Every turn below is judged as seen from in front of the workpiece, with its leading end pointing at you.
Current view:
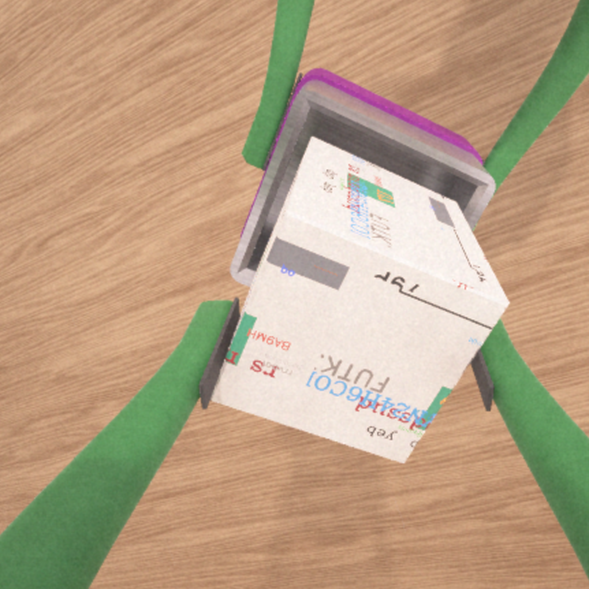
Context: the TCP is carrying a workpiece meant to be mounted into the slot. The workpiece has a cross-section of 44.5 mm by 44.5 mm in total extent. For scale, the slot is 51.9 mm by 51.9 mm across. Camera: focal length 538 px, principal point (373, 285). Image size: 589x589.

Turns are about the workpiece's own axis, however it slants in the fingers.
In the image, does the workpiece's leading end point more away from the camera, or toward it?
Away
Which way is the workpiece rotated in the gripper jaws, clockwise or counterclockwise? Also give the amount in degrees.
23° counterclockwise
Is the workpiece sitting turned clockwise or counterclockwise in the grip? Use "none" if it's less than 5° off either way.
Counterclockwise
